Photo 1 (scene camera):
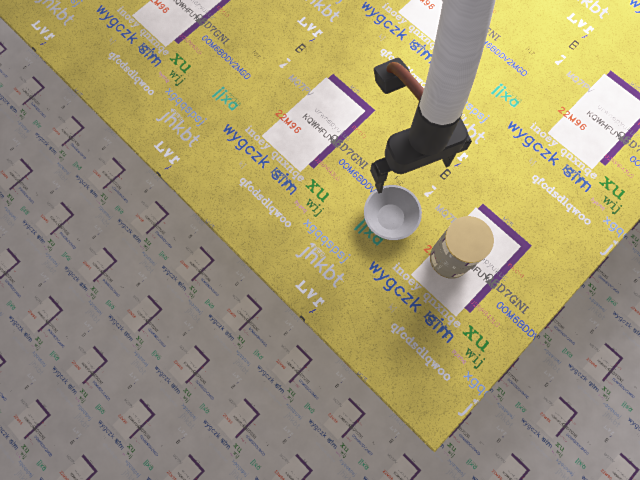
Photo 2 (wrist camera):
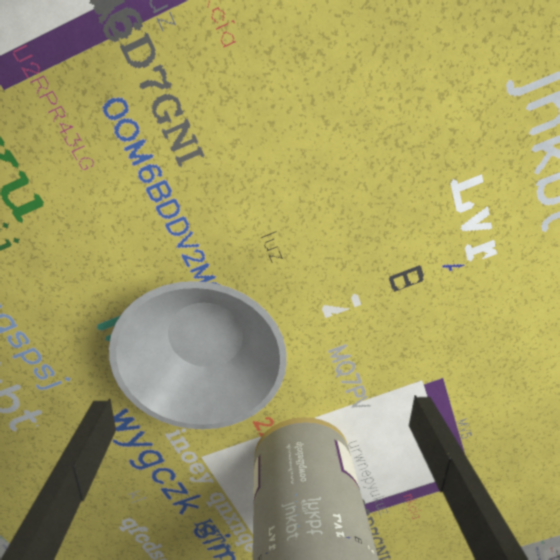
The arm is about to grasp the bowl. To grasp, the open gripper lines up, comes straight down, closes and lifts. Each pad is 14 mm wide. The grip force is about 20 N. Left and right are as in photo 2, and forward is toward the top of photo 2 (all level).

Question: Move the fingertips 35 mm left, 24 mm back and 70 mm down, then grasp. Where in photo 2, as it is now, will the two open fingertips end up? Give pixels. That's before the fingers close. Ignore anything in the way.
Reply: (98, 358) and (295, 357)

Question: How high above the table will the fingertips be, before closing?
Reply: 26 mm

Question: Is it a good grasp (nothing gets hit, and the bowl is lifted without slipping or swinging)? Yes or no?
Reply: Yes

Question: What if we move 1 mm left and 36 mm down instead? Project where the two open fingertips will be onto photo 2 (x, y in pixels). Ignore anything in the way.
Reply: (141, 355) and (381, 354)

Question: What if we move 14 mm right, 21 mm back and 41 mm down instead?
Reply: (183, 385) and (403, 383)
